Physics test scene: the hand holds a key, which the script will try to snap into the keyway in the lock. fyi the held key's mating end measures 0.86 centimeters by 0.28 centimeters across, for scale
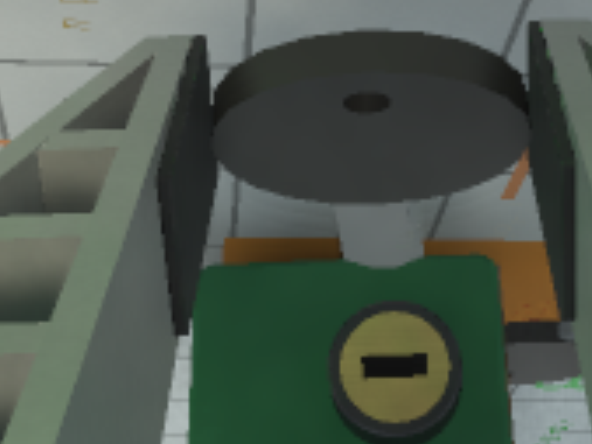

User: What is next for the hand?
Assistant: It's lined up and straight, so push it straight in.
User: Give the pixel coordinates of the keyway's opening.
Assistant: (394, 366)
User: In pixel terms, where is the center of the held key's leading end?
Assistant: (385, 254)
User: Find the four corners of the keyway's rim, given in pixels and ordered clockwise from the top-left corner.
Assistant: (361, 355), (427, 353), (428, 376), (362, 378)
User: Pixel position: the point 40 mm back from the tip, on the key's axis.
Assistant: (367, 90)
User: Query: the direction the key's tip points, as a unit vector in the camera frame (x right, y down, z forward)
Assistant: [0.05, 0.55, 0.83]
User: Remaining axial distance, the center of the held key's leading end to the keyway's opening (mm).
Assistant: 43 mm
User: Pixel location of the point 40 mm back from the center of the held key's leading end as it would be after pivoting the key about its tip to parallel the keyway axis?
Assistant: (371, 91)
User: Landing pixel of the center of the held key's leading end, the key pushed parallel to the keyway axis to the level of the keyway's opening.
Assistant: (394, 365)
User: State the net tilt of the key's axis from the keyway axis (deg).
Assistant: 1 degree
